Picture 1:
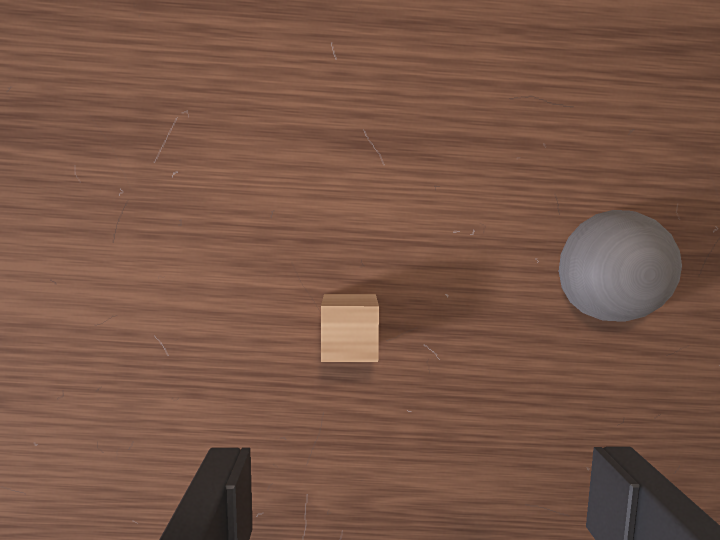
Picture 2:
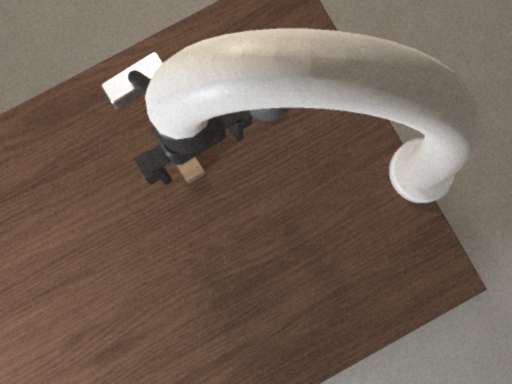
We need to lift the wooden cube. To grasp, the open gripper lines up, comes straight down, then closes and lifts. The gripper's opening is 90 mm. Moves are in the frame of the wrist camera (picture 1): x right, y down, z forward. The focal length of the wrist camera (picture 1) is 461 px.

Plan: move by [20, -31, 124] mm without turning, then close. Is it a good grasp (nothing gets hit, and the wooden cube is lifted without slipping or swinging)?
No
